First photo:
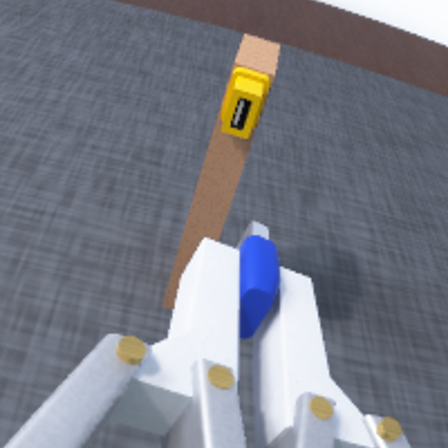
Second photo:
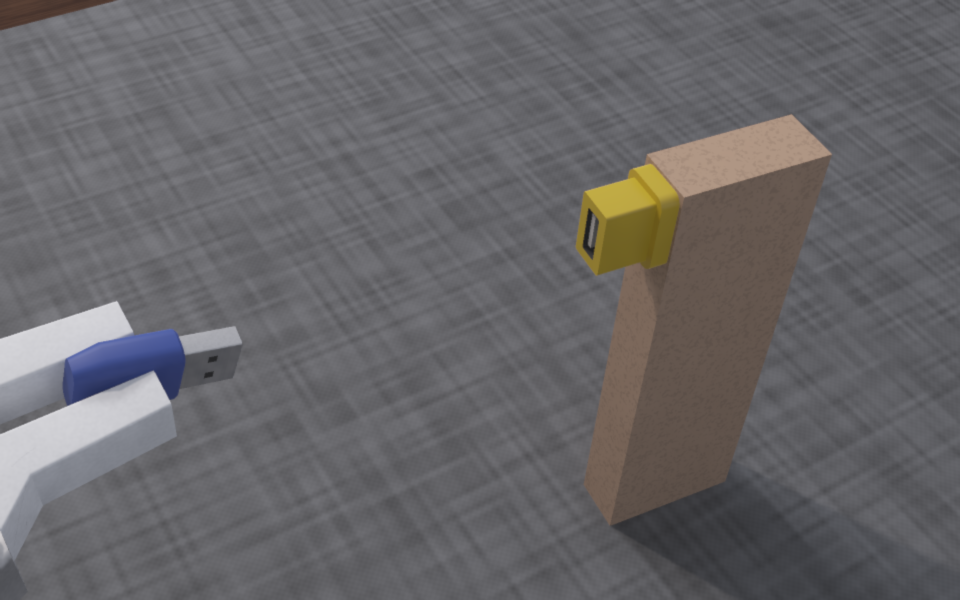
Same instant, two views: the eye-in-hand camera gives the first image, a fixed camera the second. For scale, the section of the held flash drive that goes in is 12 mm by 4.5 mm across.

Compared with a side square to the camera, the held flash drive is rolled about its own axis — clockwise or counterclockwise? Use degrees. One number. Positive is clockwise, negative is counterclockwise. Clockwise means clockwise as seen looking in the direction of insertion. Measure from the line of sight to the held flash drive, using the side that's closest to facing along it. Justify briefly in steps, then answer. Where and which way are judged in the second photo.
Across its tip, its midline runs from (231, 343) to (238, 361)
Square to the camera, that would run from (232, 341) to (237, 363)
So it's rolled about 32° counterclockwise
So: -32
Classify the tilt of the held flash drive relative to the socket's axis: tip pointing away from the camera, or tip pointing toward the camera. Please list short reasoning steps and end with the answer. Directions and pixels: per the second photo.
If it were straight, the held flash drive would be seen about 82° from end-on
It's seen about 72° from end-on
Its tail end leans 82 - 72 = 10° toward the camera, so its tip points away from the camera
So: away
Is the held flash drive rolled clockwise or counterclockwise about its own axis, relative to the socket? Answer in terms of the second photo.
clockwise
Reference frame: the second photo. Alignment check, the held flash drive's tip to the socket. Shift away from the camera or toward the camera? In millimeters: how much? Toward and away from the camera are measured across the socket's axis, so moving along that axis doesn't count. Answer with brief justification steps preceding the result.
The second photo: tip at (234, 352), socket at (590, 234)
The first photo: tip at (248, 243), socket at (240, 114)
Let g be the gap along the axis, d the offset away from the second photo's camera, and s the offset downward in the second photo
s ≈ 2.5 mm
In the second photo it looks 73.4 mm out along the axis: 0.9 g + 0.43 d = 73.4
In the first photo it looks 9.7 mm across the axis (right is positive): -0.7 d + 0.71 s = 9.7
Solving: g = 87.0 mm, d = -11.3 mm
So: 11.3 mm away
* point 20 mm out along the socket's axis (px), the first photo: (234, 137)
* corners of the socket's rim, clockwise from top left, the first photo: (239, 96), (252, 101), (242, 131), (229, 126)
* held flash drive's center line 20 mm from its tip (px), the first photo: (248, 283)
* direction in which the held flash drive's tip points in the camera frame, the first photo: [0.00, -0.46, 0.89]
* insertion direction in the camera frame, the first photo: [0.10, -0.60, 0.79]
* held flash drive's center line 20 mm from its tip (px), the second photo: (134, 372)
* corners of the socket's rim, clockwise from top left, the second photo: (588, 206), (599, 220), (592, 261), (582, 247)
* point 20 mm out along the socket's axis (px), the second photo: (512, 257)
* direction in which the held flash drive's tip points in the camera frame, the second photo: [0.85, -0.17, 0.49]
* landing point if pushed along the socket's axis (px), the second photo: (614, 238)
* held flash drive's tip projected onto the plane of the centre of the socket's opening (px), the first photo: (271, 106)
